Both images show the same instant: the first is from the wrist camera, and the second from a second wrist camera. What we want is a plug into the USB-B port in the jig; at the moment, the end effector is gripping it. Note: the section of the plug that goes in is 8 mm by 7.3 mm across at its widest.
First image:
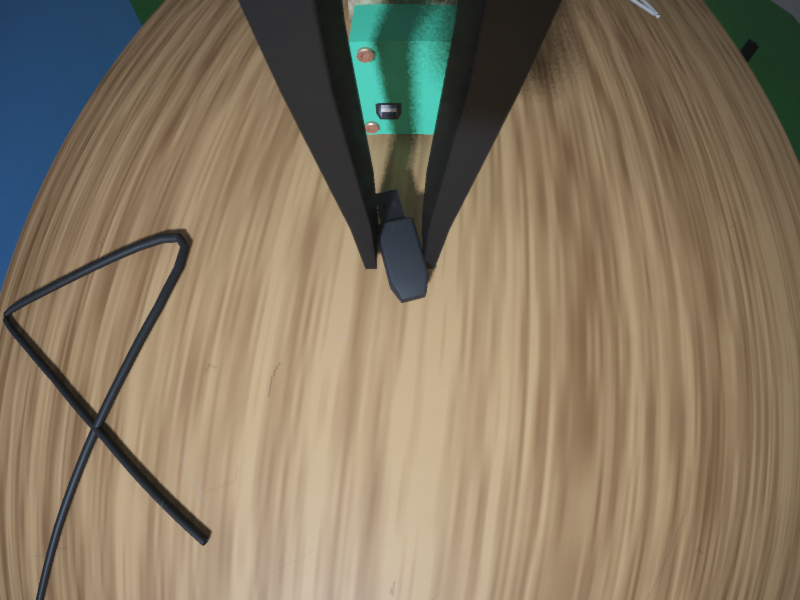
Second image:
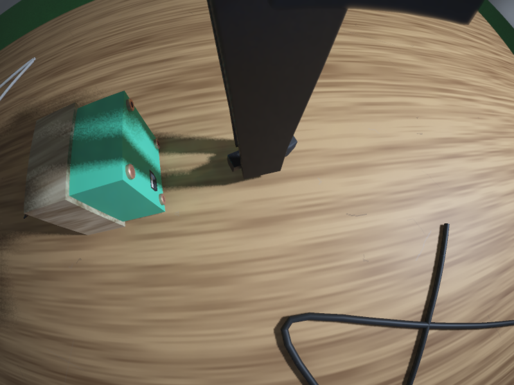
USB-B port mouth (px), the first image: (388, 111)
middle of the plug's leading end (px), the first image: (385, 195)
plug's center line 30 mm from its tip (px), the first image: (407, 274)
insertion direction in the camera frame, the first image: [0.00, -0.95, 0.31]
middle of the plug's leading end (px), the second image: (230, 164)
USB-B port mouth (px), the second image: (153, 181)
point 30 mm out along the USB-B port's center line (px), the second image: (208, 168)
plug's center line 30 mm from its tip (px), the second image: (279, 144)
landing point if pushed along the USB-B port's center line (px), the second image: (154, 183)
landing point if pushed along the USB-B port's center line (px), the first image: (387, 112)
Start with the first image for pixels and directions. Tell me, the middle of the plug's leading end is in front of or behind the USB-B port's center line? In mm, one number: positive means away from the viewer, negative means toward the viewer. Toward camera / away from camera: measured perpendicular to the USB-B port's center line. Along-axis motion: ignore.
1
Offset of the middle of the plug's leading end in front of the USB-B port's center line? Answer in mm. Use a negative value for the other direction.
-1
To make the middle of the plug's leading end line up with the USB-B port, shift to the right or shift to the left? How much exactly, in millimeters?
right, 1 mm
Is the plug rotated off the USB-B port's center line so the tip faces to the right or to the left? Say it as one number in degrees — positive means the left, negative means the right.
15
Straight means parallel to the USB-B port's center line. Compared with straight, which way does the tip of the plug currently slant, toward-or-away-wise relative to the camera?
Toward the camera
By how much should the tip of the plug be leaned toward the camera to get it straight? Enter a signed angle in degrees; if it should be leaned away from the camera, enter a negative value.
-7°
